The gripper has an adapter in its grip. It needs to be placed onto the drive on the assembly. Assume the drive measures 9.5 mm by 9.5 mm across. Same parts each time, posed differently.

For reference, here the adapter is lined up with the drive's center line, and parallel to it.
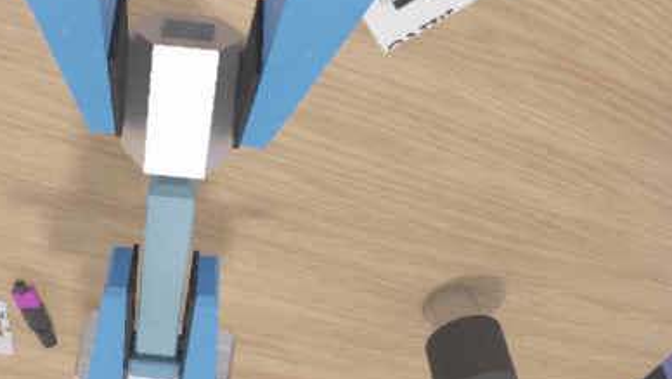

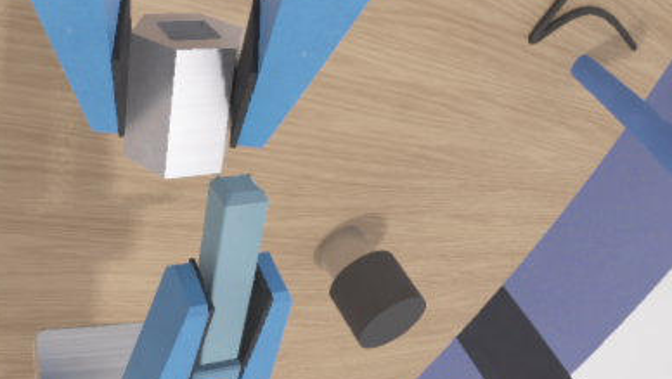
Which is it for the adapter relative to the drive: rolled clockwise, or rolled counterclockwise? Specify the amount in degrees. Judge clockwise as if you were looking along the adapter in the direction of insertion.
1° counterclockwise
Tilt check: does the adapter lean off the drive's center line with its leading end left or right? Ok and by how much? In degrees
0°
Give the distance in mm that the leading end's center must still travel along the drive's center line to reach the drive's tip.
4.7 mm

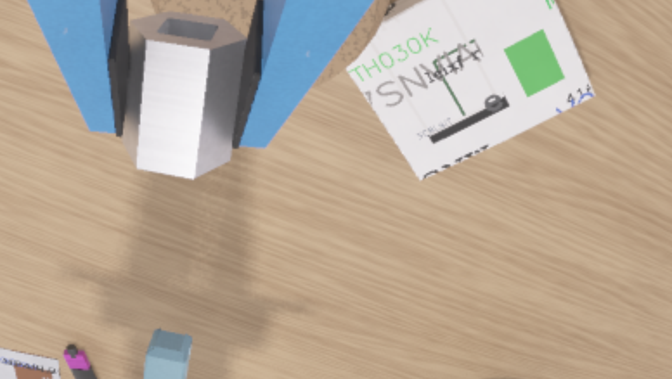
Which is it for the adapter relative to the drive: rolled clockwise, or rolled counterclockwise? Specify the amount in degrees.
0°
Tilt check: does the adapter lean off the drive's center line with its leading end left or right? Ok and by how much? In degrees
0°
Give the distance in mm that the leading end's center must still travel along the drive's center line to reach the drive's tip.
49.5 mm

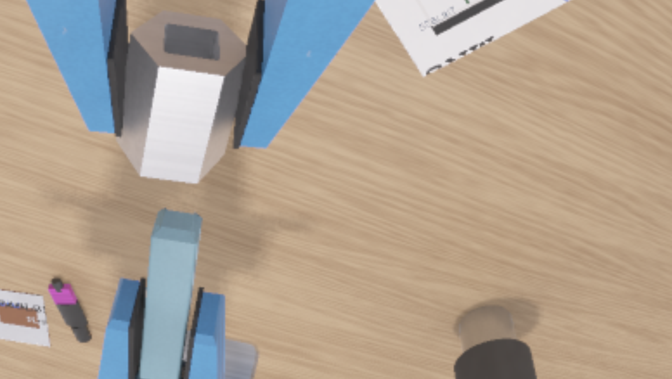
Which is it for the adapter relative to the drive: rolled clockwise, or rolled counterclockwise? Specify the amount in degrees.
8° counterclockwise
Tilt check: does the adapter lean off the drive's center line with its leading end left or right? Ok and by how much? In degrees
5° left
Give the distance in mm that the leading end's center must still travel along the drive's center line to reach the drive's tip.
14.4 mm

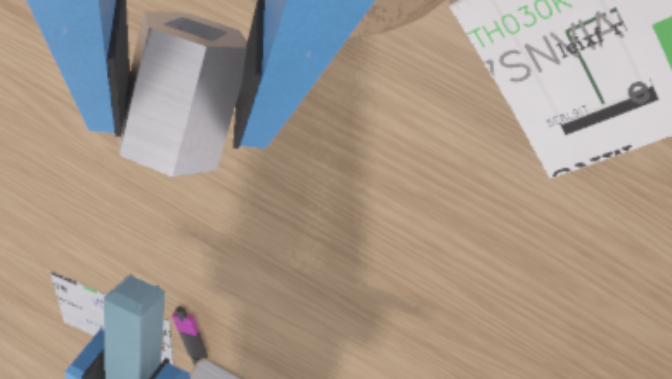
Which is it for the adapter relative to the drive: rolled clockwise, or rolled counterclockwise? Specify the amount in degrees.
8° counterclockwise
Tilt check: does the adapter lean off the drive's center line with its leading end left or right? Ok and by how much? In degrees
11° left
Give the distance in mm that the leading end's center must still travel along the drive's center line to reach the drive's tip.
26.7 mm

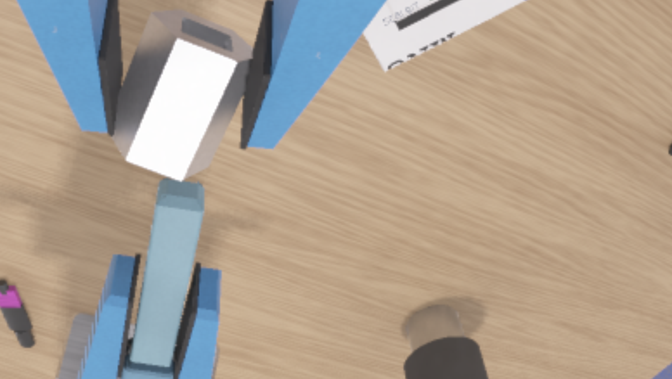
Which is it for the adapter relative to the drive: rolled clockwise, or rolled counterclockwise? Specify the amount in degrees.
0°
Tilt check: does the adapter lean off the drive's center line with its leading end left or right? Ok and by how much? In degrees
13° left
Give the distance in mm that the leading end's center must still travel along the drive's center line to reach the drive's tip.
7.2 mm

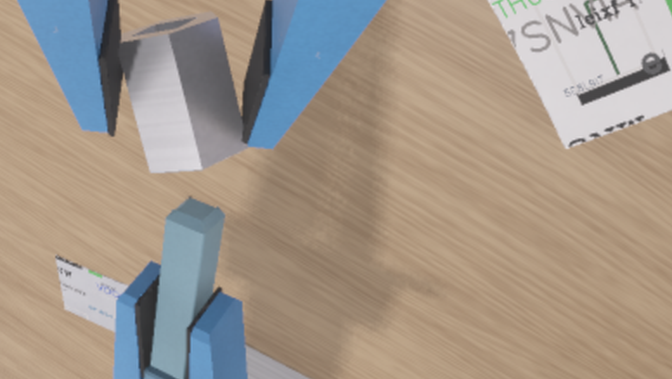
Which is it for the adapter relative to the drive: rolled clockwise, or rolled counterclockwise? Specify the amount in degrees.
6° counterclockwise
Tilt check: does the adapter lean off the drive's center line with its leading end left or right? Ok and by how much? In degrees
20° right
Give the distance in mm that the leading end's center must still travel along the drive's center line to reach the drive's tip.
14.5 mm

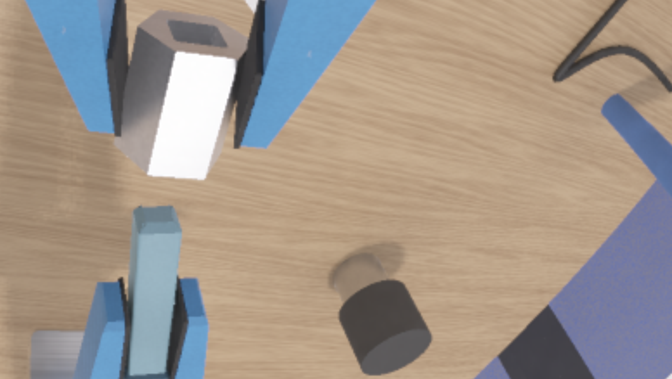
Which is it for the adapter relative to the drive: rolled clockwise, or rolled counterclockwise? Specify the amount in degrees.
1° clockwise
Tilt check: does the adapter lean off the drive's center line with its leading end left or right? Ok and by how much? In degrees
7° left
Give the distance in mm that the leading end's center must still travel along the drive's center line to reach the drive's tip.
18.5 mm
